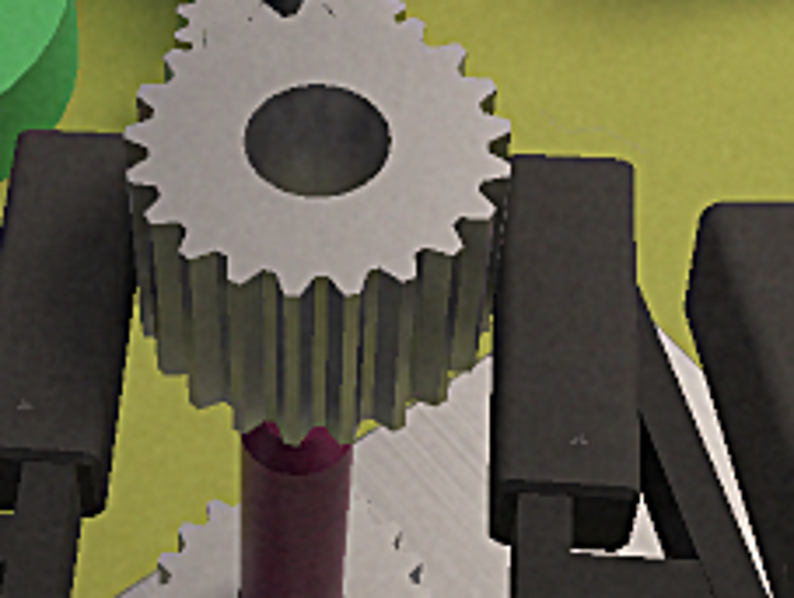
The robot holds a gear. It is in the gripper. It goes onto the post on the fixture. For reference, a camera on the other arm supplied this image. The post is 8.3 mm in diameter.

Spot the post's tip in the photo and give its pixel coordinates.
x=297, y=412
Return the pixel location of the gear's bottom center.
x=314, y=296
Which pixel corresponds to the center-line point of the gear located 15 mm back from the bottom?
x=317, y=149
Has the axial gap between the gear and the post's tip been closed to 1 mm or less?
No
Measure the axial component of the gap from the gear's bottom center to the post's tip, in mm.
14.1 mm
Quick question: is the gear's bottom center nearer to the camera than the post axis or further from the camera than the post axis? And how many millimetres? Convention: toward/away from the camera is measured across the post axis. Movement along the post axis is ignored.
Further, 0.2 mm
